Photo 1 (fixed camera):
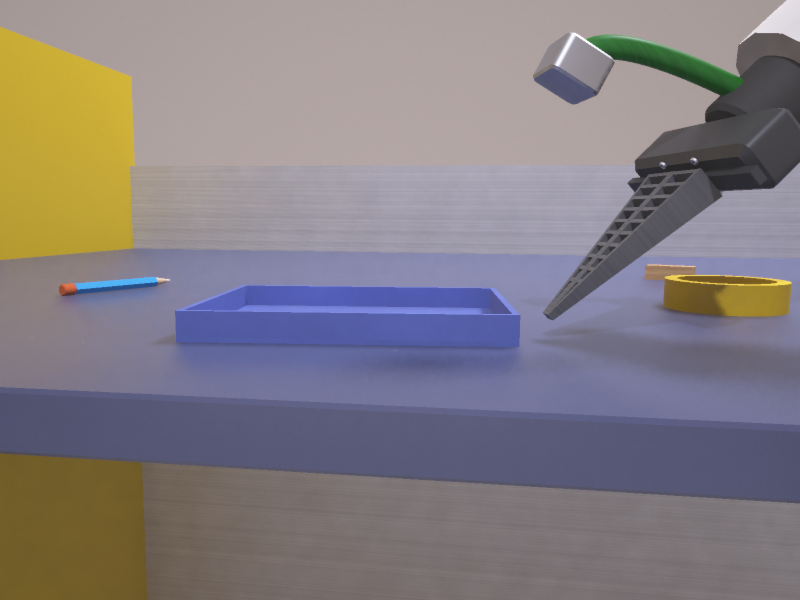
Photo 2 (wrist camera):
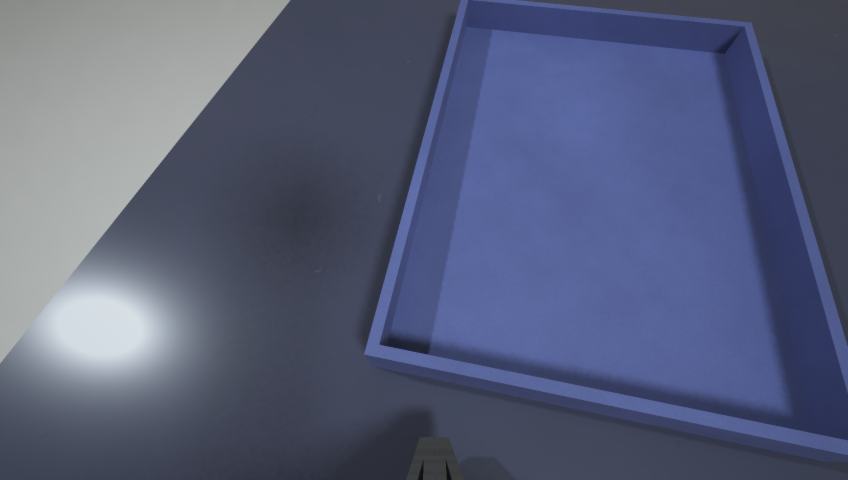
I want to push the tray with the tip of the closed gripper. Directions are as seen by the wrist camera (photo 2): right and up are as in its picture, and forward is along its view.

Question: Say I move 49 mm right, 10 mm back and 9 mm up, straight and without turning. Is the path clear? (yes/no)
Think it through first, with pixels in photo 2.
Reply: Path of the gripper's tip: (434, 443) to (611, 430)
Height above the table: 14 mm to 26 mm
Nothing is in the way.
Answer: yes
